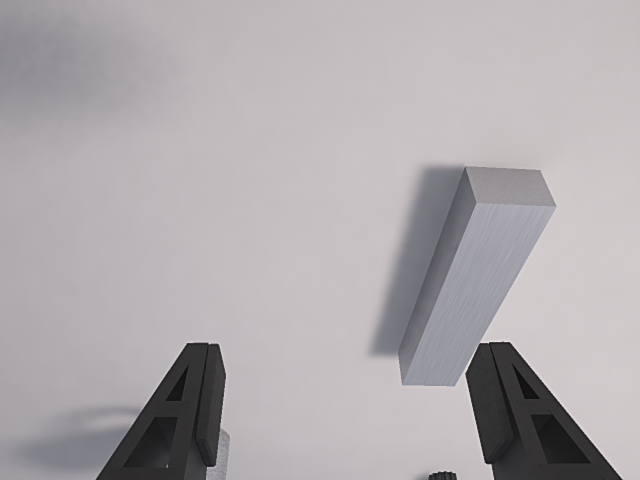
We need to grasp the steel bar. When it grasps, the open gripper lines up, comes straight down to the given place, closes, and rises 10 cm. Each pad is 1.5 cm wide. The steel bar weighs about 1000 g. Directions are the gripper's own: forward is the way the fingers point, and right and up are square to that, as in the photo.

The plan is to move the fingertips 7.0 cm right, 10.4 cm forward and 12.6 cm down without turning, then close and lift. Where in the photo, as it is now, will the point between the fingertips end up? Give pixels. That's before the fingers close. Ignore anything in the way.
(451, 305)

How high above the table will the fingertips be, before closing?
1.1 cm

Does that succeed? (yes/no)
yes

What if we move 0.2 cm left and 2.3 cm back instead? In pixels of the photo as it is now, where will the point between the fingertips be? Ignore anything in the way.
(344, 454)

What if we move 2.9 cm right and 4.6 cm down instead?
(433, 433)
